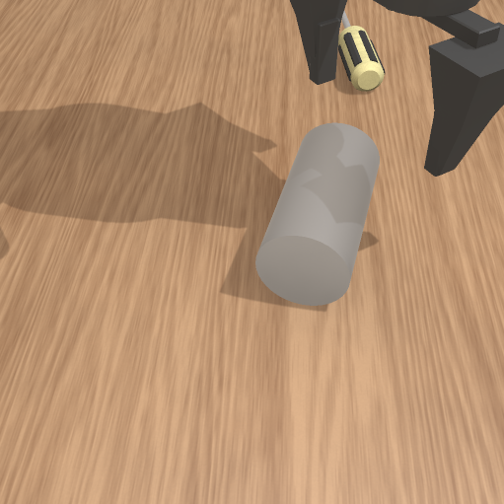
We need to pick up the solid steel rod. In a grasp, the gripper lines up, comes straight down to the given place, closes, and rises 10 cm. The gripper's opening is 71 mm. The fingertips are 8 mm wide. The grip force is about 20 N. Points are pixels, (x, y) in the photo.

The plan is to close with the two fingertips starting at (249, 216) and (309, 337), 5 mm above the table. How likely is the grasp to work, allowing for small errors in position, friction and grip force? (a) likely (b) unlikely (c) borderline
b
